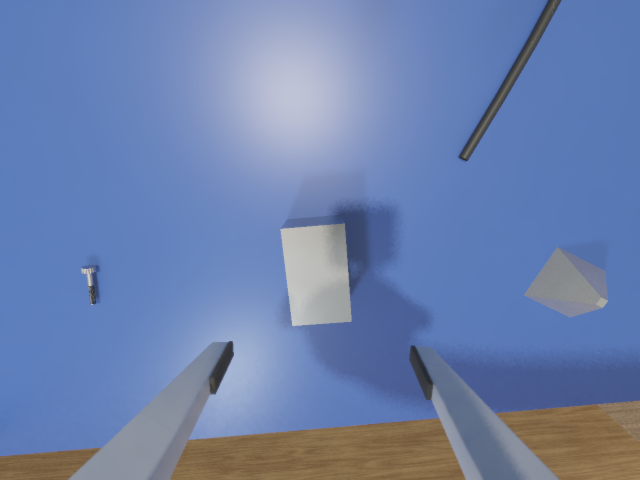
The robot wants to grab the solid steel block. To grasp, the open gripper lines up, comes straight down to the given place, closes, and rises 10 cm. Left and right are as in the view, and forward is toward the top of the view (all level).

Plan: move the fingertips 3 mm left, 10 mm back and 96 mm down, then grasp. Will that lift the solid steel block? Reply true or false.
false
